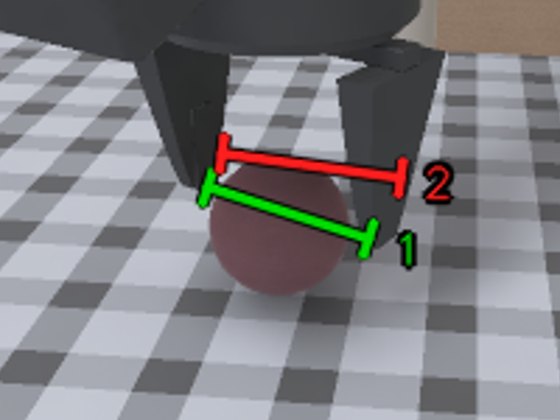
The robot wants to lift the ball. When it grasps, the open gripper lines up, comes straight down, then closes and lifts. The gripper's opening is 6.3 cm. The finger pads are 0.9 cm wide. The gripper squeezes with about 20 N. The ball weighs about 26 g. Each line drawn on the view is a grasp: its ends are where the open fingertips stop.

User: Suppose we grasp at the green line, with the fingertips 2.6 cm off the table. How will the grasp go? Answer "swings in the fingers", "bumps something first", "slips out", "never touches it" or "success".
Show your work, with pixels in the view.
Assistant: Open fingertips: [207, 187] and [368, 238]
Way in: clear.
The fingers overlap it by 1.8 cm from their tips.
Width at the pads: 4.2 cm
Once gripped, the pads press on it about 10° from head-on.
Weight: about 26 g
Center of mass: [279, 225], 0.2 cm horizontally from the middle of where it's gripped
The pads can hold that.
Answer: success
